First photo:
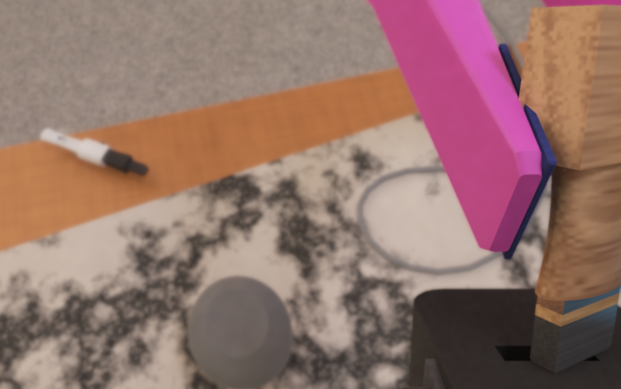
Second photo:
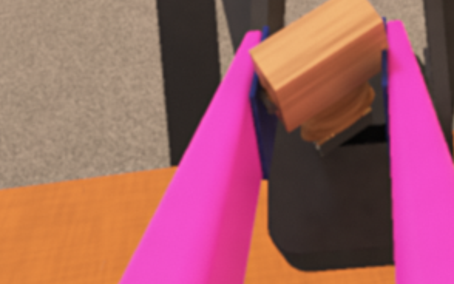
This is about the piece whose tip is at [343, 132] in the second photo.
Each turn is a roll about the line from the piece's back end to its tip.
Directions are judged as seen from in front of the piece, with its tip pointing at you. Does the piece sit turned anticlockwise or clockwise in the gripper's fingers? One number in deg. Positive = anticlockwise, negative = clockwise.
-31
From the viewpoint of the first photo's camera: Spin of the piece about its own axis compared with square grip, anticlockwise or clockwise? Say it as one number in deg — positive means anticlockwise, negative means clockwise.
31
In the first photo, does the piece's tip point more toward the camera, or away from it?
away
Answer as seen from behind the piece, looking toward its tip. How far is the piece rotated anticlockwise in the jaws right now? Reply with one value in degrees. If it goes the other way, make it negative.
31
